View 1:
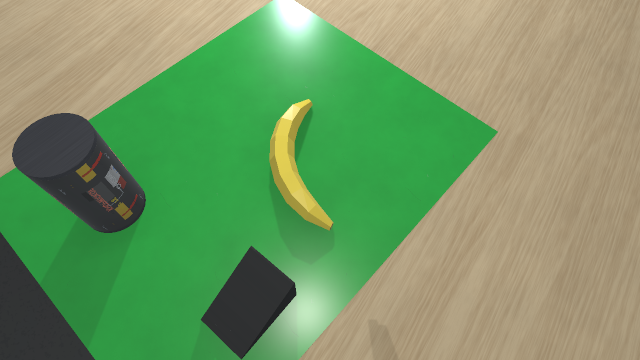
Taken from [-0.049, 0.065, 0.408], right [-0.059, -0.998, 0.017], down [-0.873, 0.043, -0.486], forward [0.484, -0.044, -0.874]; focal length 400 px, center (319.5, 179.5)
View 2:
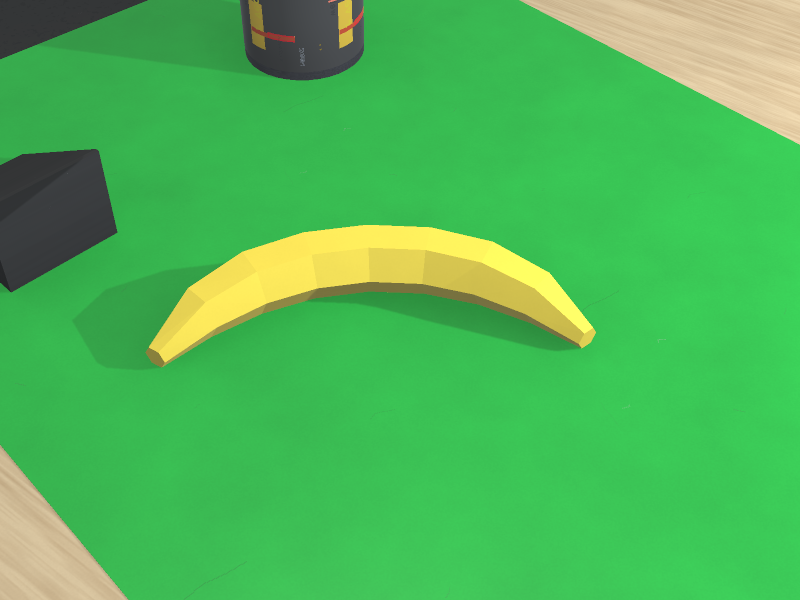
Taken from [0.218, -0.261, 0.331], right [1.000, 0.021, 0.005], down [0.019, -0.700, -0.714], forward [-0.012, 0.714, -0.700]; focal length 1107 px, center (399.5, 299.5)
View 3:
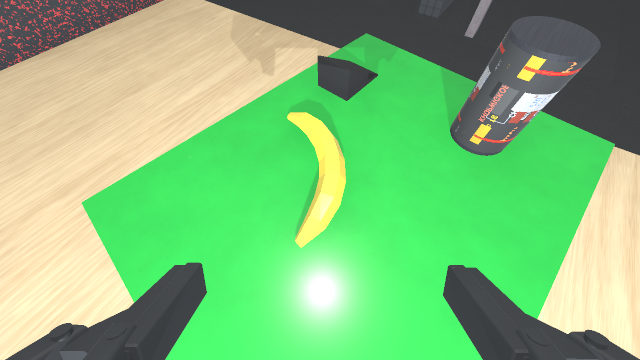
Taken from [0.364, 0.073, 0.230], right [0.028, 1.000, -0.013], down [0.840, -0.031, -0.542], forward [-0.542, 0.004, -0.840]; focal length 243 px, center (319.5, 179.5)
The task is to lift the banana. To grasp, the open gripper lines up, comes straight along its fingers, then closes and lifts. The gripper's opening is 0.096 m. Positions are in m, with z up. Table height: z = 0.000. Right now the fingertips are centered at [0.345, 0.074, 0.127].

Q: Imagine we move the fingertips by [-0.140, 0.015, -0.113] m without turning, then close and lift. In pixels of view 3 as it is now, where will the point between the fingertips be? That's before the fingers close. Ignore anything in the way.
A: [333, 164]

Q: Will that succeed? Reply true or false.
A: true

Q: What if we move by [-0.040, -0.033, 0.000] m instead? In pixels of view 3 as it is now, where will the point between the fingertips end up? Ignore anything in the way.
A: [253, 195]

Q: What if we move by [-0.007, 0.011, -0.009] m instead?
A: [348, 264]
